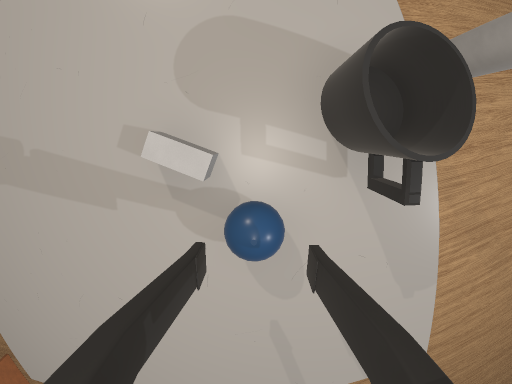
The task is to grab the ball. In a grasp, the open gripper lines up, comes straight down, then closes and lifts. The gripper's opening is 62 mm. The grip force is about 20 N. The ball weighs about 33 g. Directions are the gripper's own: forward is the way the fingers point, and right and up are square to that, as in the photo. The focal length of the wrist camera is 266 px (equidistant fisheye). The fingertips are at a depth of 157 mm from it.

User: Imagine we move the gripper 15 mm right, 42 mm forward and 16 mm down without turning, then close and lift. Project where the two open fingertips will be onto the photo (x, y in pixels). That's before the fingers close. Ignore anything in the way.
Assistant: [236, 253] and [315, 254]

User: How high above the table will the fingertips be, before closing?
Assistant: 31 mm

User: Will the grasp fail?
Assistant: Yes
